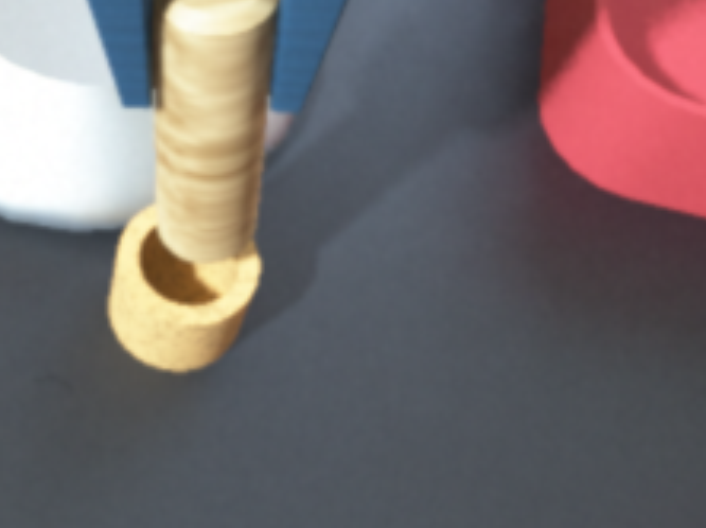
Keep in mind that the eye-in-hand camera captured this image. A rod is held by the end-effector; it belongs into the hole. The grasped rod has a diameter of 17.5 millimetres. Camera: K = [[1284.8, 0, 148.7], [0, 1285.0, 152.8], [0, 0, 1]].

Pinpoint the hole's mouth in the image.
(188, 260)
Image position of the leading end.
(206, 225)
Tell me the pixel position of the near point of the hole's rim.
(176, 304)
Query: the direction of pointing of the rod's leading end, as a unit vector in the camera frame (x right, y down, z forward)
[0.02, 0.54, 0.84]
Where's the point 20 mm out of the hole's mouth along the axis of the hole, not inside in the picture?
(204, 203)
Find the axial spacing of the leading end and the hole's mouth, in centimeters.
0.51
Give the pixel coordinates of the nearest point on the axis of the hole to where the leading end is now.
(192, 246)
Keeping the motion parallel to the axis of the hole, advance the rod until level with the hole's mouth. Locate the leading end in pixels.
(202, 239)
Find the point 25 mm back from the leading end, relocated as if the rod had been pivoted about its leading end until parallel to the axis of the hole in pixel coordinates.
(227, 149)
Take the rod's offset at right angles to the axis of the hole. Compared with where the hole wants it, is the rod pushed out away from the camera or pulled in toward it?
Pushed out
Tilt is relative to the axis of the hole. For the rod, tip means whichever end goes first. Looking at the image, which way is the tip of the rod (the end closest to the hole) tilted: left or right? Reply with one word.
right
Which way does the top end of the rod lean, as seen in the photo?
Left
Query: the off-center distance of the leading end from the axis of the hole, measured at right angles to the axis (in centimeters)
0.50
